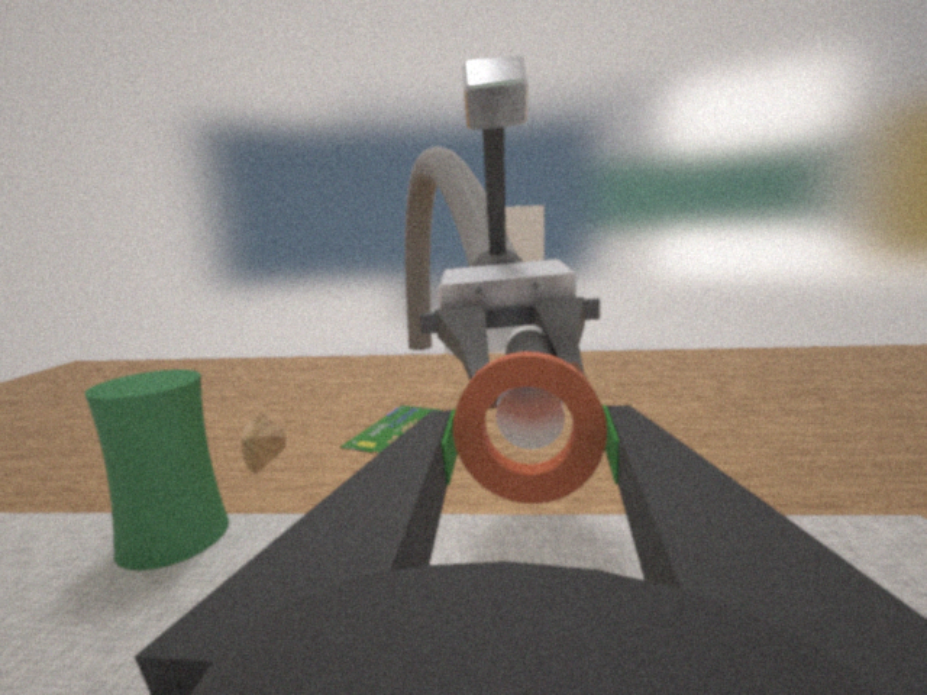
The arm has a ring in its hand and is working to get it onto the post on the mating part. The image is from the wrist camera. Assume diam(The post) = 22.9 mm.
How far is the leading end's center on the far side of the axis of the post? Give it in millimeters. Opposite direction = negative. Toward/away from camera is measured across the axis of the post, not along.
-6.6
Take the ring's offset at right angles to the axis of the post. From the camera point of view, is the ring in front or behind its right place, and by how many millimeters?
In front, 6.6 mm
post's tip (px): [530, 417]
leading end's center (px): [528, 422]
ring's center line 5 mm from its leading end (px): [528, 427]
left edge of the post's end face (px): [495, 417]
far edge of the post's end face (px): [530, 449]
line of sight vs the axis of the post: 21 deg
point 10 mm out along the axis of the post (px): [530, 429]
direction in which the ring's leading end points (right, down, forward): [0.15, -0.11, 0.98]
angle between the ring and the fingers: 13 deg
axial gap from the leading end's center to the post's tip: 21.5 mm
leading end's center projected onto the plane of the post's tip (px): [528, 398]
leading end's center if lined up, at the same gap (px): [530, 444]
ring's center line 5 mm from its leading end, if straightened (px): [528, 429]
